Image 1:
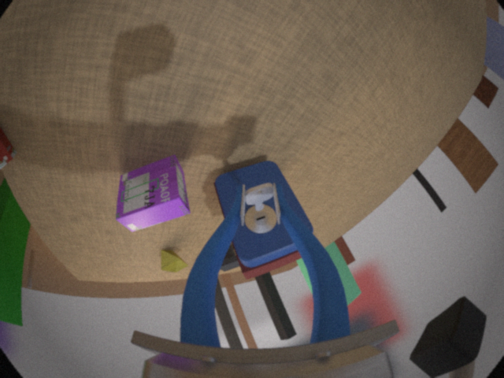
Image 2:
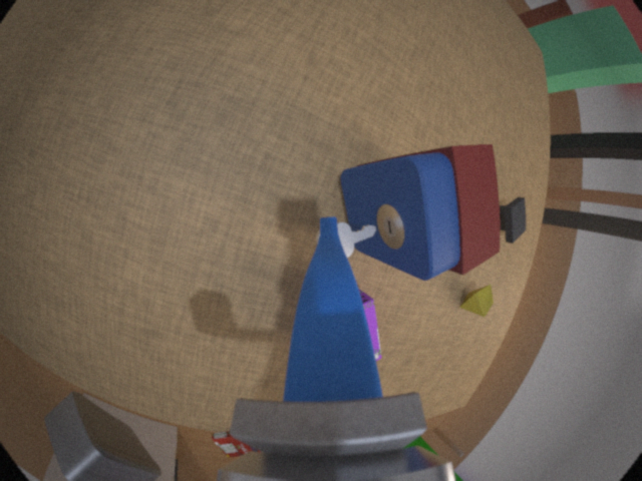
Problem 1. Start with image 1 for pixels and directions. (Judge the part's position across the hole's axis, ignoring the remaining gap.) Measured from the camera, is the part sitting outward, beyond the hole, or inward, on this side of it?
Outward
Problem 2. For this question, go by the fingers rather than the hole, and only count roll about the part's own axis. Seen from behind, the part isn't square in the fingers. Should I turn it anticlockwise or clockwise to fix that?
clockwise
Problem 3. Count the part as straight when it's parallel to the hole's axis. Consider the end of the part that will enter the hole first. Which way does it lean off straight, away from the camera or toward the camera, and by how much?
Away from the camera, 6°
